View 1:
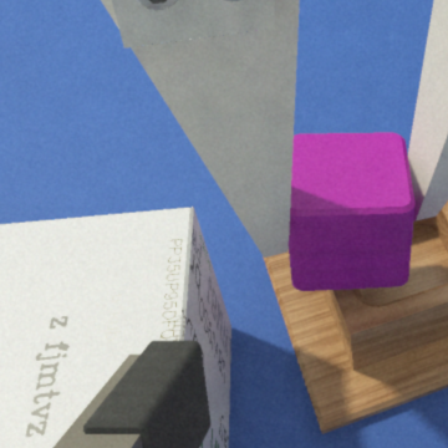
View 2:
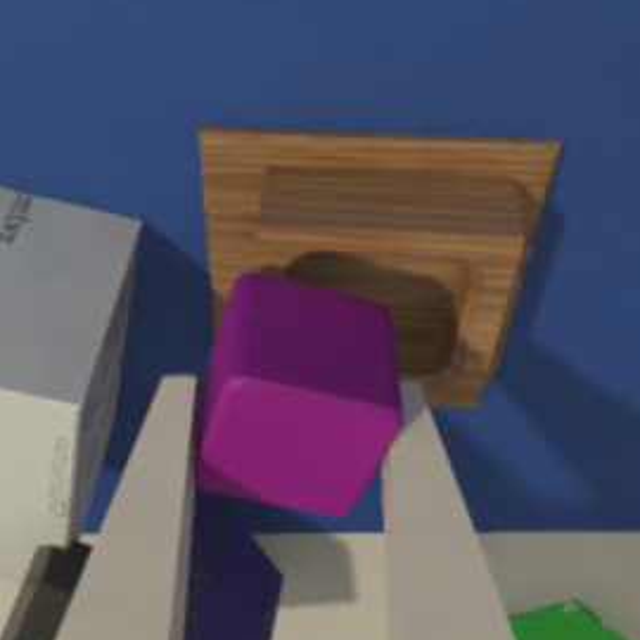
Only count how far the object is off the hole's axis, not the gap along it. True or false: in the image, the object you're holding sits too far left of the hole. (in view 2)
True
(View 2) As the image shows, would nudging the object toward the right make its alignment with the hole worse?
No
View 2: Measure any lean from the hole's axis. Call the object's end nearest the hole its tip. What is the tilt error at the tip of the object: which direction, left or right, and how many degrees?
Left, 4°
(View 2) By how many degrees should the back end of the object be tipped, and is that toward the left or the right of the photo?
4°, toward the left.
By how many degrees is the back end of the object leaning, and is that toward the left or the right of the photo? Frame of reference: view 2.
4°, toward the right.
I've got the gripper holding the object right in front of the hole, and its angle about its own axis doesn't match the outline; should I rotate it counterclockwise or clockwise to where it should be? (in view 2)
Rotate it 16° counterclockwise.
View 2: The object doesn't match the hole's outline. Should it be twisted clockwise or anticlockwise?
anticlockwise
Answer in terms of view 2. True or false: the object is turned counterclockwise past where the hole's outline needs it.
False
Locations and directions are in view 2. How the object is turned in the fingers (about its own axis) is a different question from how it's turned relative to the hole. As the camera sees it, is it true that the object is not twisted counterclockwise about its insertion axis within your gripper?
Yes
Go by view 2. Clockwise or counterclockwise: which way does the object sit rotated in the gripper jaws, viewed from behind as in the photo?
Clockwise
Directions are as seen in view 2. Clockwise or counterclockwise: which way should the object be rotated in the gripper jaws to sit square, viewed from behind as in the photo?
Counterclockwise
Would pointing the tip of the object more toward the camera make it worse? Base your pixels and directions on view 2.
No
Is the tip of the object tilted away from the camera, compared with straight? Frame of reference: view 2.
Yes
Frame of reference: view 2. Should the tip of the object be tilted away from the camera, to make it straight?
No
